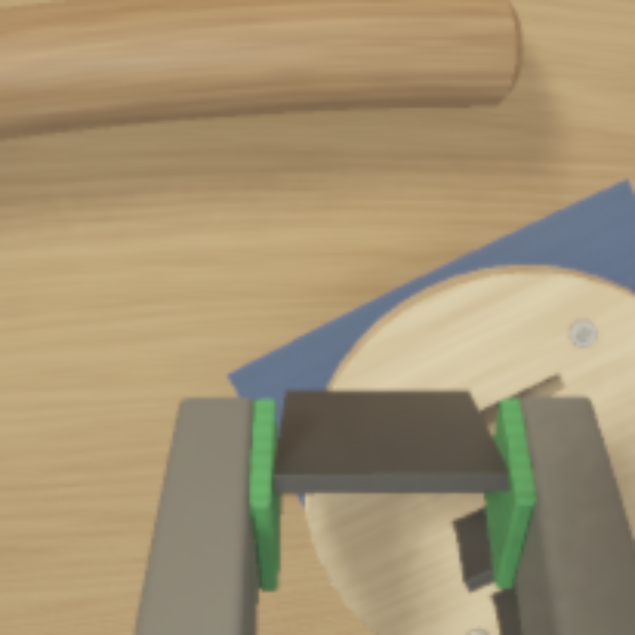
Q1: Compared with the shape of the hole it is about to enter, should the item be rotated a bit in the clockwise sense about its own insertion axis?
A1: No
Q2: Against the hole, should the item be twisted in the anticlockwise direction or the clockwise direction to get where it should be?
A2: anticlockwise
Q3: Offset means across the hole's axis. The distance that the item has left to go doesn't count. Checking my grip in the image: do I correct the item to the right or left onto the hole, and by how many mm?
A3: Right, 15 mm
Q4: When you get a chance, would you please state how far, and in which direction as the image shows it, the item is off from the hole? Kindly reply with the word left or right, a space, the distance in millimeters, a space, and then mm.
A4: left 15 mm
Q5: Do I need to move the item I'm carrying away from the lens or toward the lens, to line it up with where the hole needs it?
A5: I need to move it away from the lens.
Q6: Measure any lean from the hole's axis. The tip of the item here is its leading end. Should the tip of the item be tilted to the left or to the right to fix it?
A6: The tip should be tilted to the right.
